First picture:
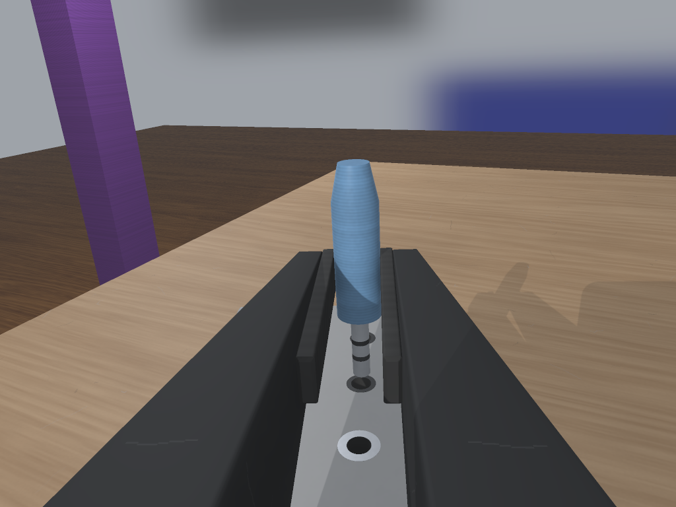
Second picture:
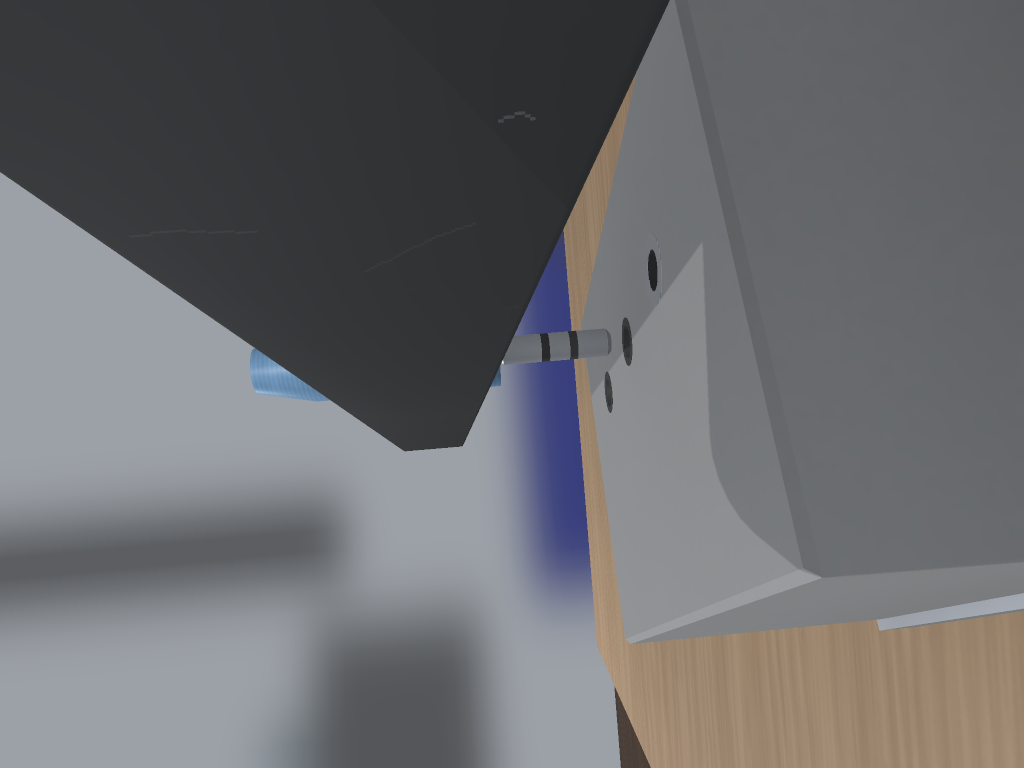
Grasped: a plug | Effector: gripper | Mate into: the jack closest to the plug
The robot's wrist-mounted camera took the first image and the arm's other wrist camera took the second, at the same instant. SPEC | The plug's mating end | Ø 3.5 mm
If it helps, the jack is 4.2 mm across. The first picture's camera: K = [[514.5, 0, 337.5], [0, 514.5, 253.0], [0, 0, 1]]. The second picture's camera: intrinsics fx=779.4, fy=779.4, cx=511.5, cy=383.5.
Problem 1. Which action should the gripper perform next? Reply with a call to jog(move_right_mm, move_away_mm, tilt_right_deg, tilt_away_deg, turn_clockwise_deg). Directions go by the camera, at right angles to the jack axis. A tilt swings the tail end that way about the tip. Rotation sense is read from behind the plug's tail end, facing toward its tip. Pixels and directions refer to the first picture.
jog(-0.2, -0.1, 0, 0, 0)
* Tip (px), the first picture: x=361, y=374
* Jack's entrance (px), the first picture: x=361, y=383
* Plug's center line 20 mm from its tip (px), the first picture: x=358, y=285
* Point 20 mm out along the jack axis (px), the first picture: x=357, y=296
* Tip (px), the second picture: x=609, y=342
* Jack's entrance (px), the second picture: x=627, y=341
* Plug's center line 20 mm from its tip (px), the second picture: x=449, y=355
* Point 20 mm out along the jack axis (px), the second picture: x=466, y=354
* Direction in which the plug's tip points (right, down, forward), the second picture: [1.00, -0.08, 0.05]
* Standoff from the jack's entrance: 0.21 cm
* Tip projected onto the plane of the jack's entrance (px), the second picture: x=626, y=340
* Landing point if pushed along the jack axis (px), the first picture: x=362, y=382
